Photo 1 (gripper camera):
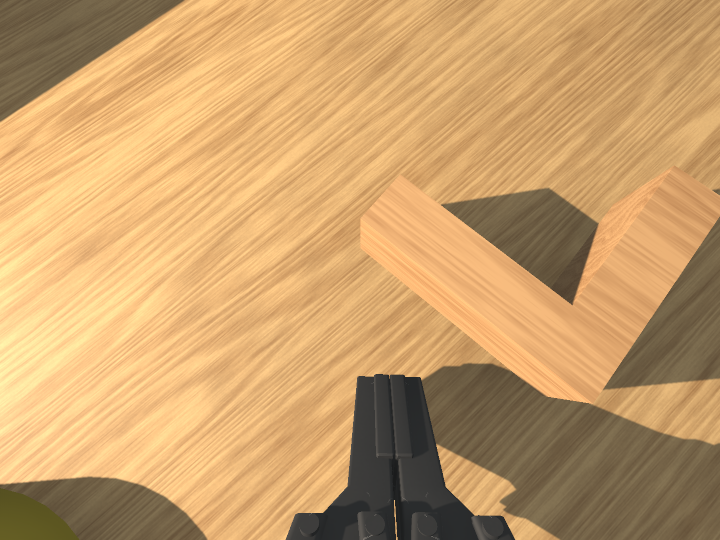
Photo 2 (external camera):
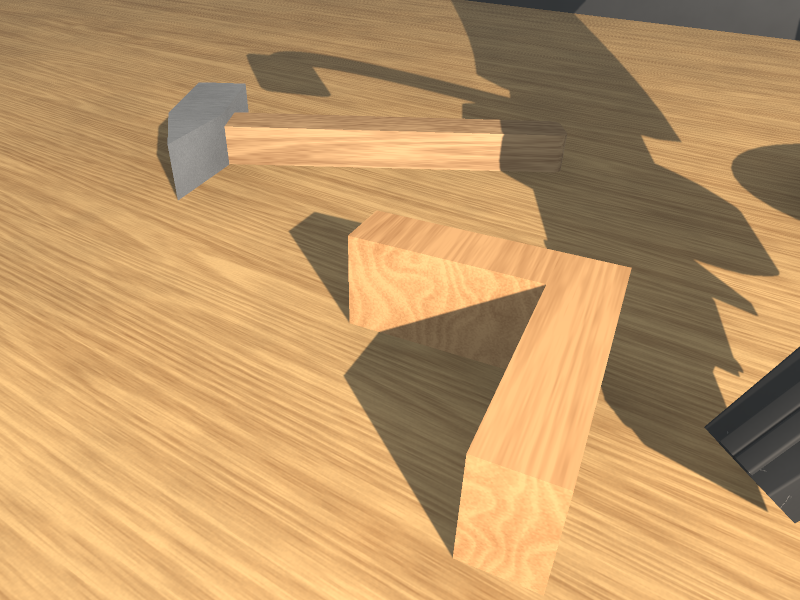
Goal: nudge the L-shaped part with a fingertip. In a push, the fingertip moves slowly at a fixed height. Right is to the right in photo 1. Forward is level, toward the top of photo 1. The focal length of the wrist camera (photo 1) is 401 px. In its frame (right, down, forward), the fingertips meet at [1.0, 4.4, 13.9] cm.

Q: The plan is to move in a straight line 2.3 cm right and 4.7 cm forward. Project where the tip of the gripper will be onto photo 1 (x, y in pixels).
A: [447, 265]

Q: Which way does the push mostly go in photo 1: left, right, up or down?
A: up

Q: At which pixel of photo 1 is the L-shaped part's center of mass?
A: [535, 280]

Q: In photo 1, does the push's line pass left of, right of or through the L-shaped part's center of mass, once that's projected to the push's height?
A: Left of it

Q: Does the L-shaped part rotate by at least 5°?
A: Yes.

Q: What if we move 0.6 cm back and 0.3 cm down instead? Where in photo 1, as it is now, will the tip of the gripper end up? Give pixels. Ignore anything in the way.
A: [387, 412]
